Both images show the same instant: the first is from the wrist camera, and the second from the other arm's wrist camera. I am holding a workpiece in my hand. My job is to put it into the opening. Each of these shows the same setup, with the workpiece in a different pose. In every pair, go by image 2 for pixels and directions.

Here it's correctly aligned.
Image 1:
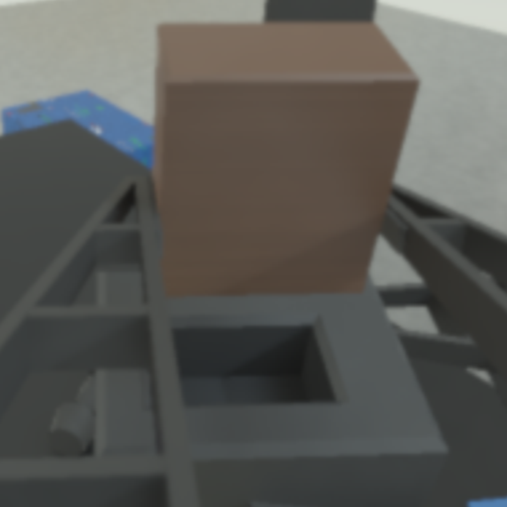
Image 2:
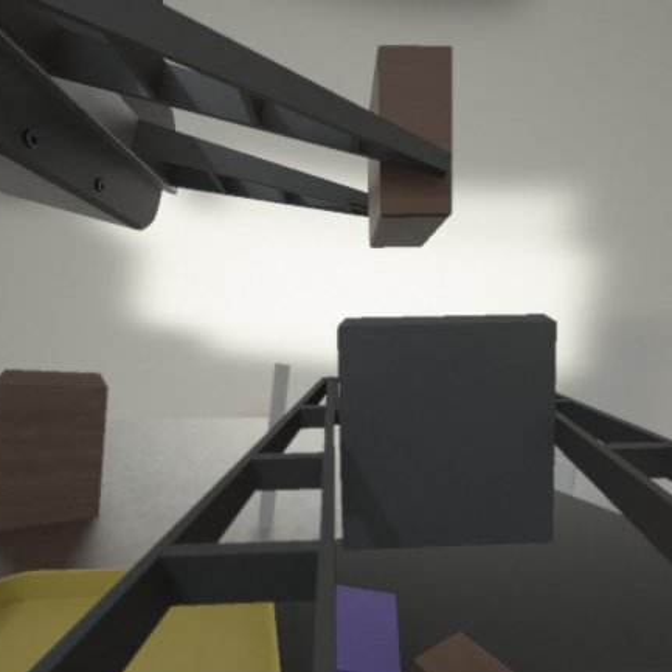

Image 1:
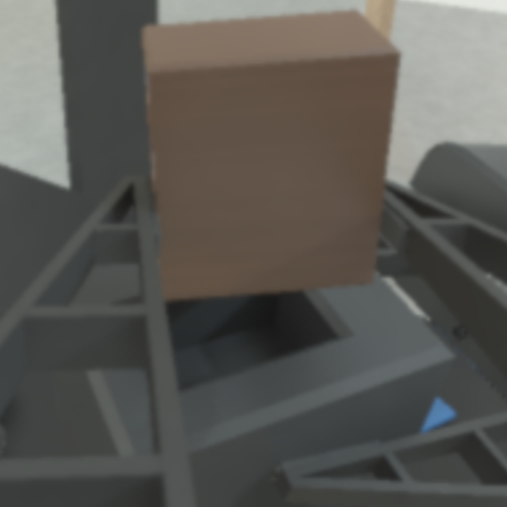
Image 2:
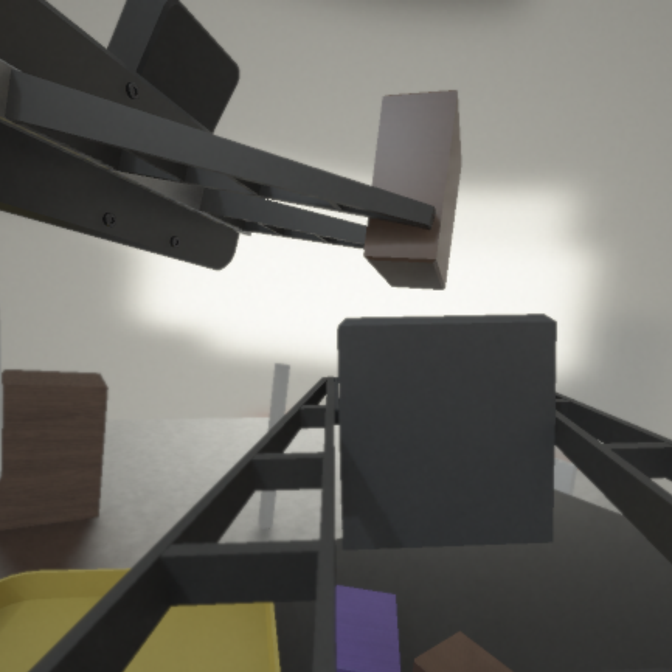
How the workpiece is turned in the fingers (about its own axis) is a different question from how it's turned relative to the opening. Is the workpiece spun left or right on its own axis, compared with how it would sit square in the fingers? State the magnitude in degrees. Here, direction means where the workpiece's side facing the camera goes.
0°

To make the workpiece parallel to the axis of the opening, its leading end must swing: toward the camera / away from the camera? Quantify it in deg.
Away, 4°

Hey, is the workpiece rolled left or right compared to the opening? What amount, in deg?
Left, 19°

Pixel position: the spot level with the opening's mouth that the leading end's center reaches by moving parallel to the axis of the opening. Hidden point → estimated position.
(409, 322)

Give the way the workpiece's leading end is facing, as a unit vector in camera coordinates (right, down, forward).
[-0.12, 0.99, 0.03]

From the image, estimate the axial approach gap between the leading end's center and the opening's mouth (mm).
14.8 mm
